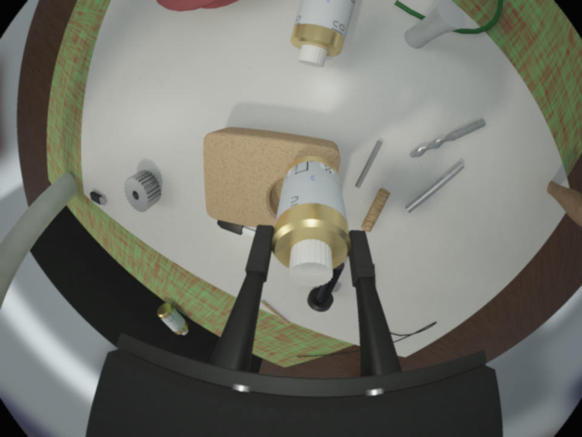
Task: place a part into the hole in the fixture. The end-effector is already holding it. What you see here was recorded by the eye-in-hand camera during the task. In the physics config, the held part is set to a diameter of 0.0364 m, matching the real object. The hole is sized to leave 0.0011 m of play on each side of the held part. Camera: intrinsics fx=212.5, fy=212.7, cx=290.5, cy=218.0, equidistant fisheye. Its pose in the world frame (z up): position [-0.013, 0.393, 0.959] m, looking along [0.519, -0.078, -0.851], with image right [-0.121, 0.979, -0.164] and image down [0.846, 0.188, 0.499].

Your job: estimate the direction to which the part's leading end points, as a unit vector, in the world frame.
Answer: [-0.17, -0.11, -0.98]
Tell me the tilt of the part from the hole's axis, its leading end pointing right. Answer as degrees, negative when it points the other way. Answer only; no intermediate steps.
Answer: -7
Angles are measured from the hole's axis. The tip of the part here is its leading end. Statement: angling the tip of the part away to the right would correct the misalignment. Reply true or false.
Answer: true
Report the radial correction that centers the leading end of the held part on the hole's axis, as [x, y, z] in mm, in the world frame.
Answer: [23.0, -10.6, 0.0]
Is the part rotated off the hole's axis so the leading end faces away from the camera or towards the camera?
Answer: towards
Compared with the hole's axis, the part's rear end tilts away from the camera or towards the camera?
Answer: away
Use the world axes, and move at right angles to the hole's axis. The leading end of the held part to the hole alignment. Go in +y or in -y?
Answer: -y
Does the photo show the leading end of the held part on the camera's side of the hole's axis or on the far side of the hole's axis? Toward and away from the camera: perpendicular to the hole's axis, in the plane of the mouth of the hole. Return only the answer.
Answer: camera's side
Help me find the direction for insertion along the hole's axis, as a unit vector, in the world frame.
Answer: [0.00, 0.00, -1.00]
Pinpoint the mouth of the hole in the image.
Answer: (293, 202)
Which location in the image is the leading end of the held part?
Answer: (311, 179)
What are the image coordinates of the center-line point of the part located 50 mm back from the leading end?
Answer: (311, 230)
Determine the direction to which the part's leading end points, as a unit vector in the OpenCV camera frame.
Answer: [0.08, -0.65, 0.75]
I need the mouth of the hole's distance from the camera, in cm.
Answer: 16.0 cm
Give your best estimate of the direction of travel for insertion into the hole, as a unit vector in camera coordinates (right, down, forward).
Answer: [0.16, -0.50, 0.85]
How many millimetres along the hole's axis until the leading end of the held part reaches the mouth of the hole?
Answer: 5.1 mm
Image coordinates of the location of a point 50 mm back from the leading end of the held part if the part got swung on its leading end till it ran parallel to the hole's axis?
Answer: (303, 215)
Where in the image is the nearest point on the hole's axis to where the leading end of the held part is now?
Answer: (292, 206)
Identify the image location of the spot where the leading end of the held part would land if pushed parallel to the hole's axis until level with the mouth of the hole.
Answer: (312, 176)
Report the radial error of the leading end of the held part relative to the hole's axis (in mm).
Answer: 25.3 mm
